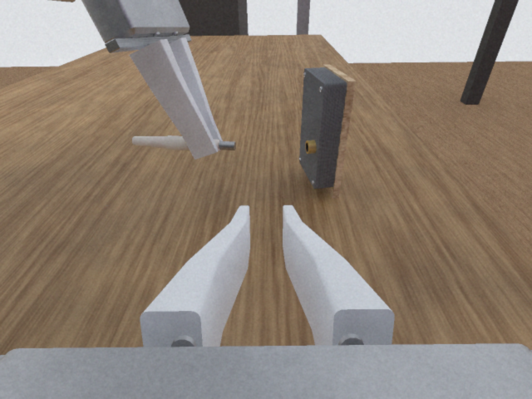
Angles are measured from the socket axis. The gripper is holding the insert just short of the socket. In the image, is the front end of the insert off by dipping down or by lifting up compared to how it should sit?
down
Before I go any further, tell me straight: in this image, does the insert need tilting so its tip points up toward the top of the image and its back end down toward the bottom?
Yes
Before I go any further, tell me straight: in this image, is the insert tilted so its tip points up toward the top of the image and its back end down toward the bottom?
No
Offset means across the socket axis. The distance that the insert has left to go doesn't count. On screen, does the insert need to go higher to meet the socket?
No
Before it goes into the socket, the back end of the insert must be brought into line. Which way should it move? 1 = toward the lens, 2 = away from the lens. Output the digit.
1
